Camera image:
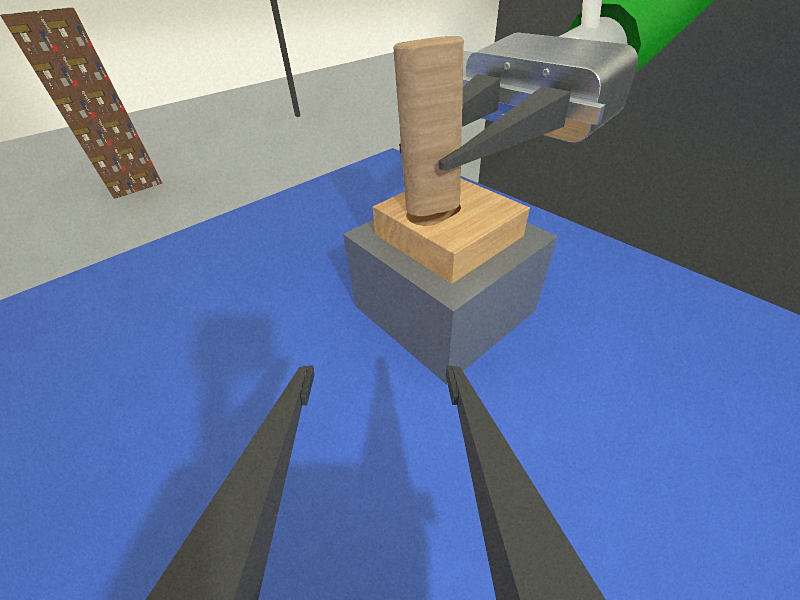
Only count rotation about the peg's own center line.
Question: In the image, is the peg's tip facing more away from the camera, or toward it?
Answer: away
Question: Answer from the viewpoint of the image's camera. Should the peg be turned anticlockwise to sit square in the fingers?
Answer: yes
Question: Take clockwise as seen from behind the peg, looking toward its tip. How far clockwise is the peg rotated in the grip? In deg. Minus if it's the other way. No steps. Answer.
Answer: 26
